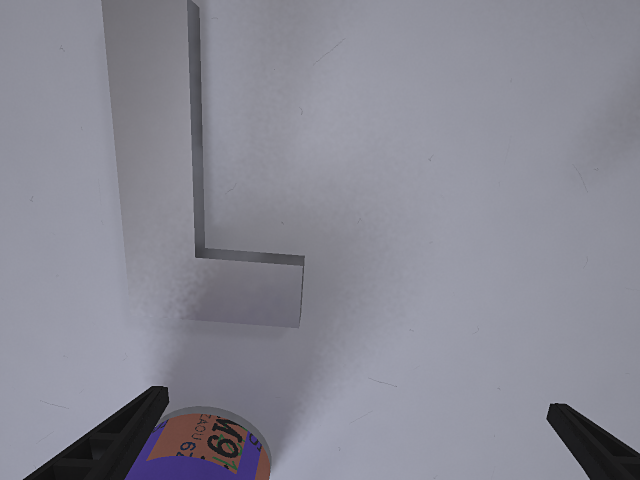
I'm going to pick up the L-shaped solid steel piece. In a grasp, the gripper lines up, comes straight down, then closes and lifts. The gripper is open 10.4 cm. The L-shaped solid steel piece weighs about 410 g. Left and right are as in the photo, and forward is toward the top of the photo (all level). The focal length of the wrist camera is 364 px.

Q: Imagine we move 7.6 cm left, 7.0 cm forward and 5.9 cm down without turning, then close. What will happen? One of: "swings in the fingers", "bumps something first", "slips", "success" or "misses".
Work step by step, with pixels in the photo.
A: Open fingertips: [15, 128] and [287, 136]
Their height above the table: 0.4 cm
Way in: clear.
The fingers overlap it by 0.8 cm from their tips.
Width at the pads: 2.7 cm
Once gripped, the pads press on it head-on.
Weight: about 410 g
Center of mass: [187, 206], 2.9 cm horizontally from the middle of where it's gripped
The pads can hold that.
Answer: success

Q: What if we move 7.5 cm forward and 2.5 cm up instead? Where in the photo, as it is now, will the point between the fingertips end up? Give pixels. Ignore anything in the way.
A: [383, 108]
